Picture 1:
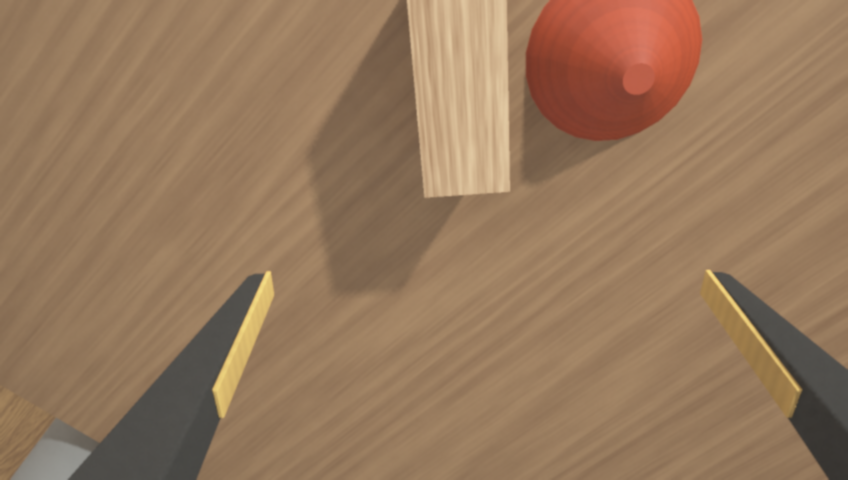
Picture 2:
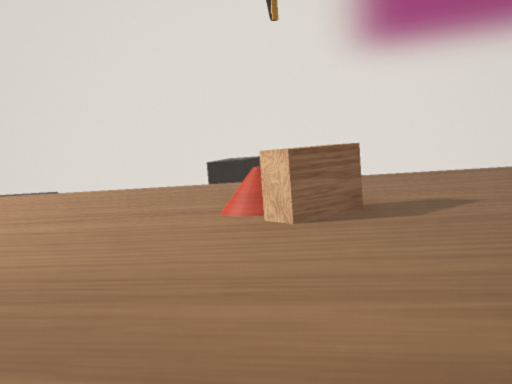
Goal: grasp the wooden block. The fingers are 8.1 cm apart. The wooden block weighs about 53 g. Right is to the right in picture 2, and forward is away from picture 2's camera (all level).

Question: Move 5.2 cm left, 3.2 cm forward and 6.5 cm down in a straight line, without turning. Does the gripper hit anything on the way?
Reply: No
